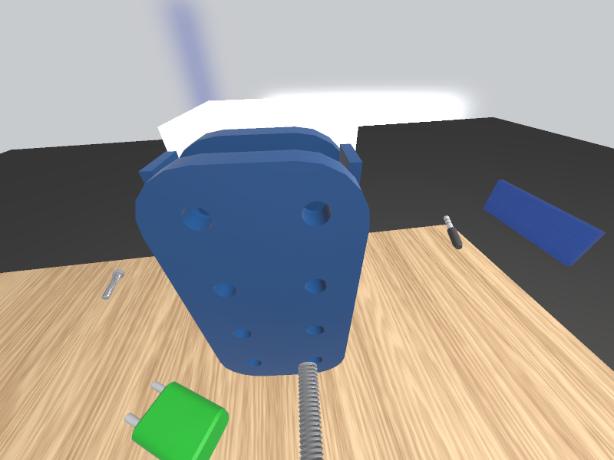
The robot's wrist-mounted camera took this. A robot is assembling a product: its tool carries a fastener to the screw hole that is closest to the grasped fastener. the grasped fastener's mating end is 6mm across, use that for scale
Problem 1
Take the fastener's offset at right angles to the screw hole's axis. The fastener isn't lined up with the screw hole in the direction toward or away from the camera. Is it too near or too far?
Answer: Too near

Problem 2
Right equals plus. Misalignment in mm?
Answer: -3.5 mm

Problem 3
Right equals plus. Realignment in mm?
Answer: 3.5 mm
